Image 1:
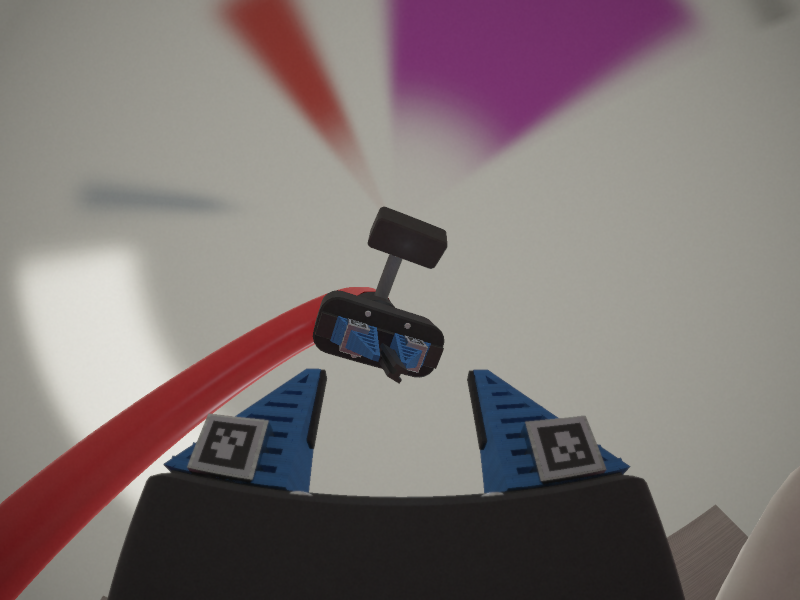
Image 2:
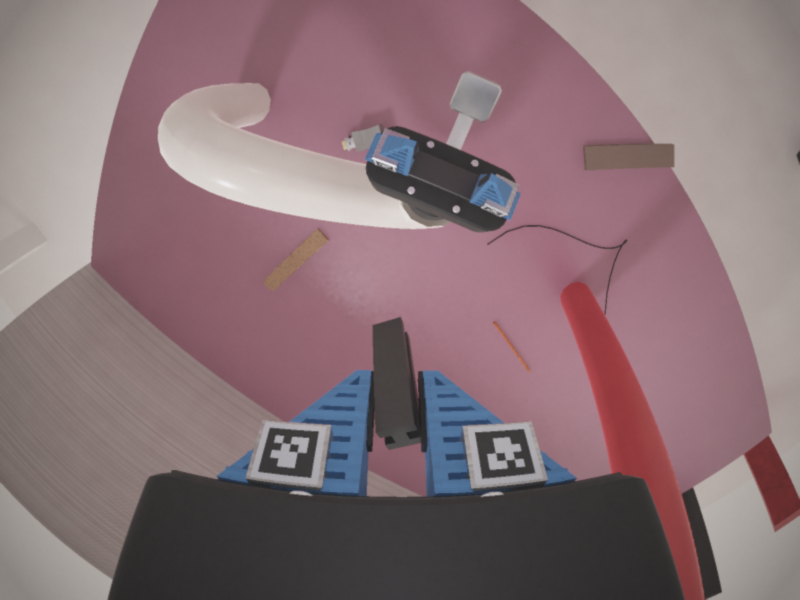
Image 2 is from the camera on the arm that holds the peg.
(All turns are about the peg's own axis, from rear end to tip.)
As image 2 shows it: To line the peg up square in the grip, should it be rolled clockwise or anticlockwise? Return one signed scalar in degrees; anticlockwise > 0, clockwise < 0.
-18
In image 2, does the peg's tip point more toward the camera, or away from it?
away
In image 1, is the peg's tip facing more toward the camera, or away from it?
toward
